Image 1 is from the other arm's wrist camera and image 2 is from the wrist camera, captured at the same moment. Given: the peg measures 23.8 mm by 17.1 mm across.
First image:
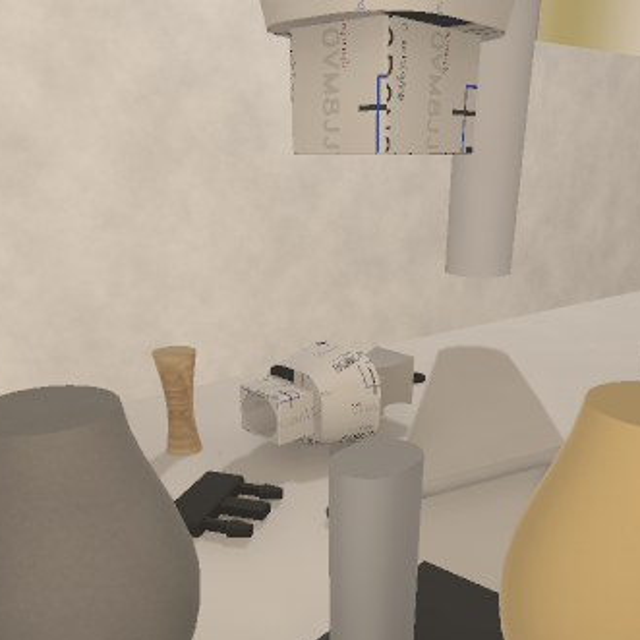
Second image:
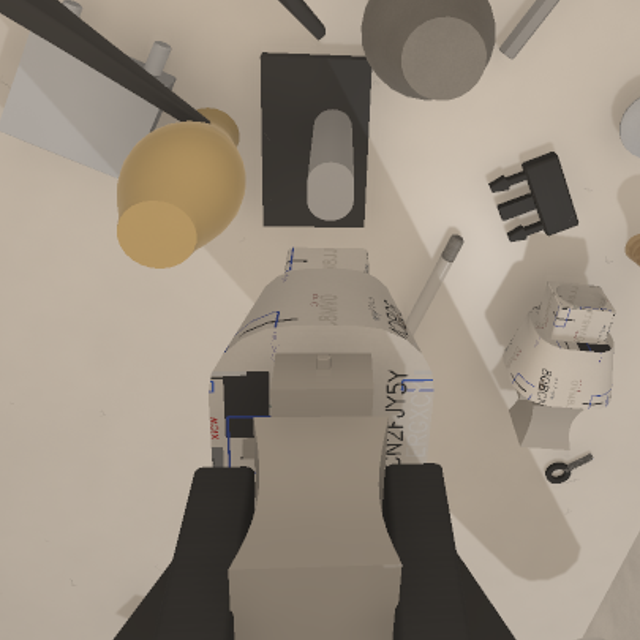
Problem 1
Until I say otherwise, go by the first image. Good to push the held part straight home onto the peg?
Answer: Yes. It's lined up and straight, so slide it straight on.
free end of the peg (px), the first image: (376, 457)
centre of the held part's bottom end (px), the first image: (384, 154)
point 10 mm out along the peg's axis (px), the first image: (377, 415)
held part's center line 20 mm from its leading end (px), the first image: (388, 25)
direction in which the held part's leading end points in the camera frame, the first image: [0.00, 0.91, 0.42]
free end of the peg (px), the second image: (330, 192)
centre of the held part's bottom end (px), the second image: (327, 291)
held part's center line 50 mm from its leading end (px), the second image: (321, 438)
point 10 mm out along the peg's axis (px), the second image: (330, 204)
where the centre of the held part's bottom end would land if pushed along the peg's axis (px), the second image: (330, 192)
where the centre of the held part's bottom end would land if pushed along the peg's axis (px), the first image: (376, 457)
